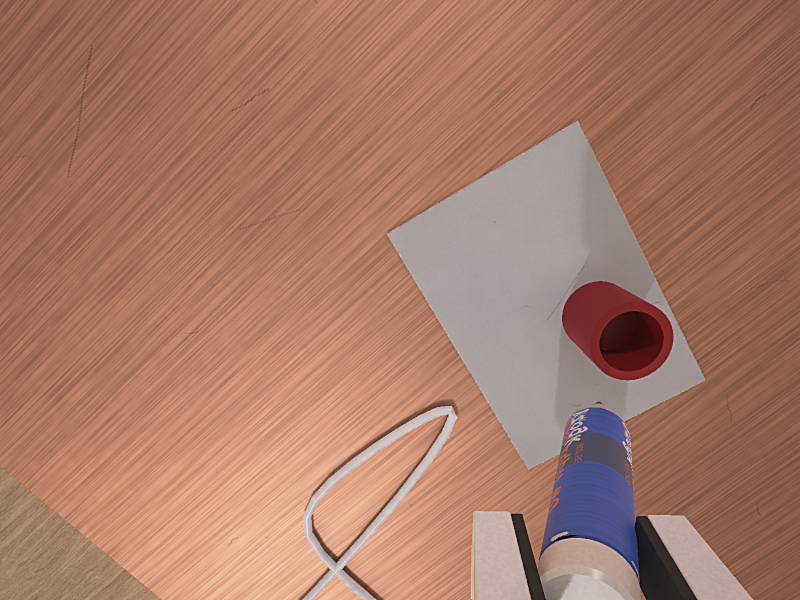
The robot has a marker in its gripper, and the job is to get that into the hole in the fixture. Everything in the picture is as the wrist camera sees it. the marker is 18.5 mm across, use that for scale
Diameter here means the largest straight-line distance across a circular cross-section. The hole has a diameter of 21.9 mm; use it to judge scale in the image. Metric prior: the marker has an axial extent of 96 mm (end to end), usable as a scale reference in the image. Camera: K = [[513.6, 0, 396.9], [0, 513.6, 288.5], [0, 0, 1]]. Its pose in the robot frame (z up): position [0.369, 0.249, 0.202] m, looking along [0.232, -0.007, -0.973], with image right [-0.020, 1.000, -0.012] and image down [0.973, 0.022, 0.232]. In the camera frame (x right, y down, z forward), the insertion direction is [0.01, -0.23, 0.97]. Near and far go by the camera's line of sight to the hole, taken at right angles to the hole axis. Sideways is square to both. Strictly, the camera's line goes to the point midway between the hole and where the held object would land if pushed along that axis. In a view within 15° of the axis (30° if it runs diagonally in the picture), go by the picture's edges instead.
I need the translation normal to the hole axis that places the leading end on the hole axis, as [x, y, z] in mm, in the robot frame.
[-21.3, 10.4, 0.0]
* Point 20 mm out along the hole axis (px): [659, 363]
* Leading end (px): [599, 403]
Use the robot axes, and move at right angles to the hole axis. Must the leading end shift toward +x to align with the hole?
No
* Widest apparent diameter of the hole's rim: 66 px
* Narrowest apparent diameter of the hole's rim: 58 px
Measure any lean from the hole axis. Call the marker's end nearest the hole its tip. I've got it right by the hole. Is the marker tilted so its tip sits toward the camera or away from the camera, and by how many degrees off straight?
Tip away from the camera, 17.2°
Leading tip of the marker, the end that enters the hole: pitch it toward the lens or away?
Toward the lens
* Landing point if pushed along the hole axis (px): [594, 398]
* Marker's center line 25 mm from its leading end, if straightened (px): [630, 441]
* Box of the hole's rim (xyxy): [599, 311, 663, 371]
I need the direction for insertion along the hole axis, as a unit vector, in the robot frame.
[0.00, 0.00, -1.00]
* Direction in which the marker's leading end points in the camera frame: [0.38, -0.19, 0.91]
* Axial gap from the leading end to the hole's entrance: 4.4 mm
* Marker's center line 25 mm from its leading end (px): [596, 436]
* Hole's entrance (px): [631, 341]
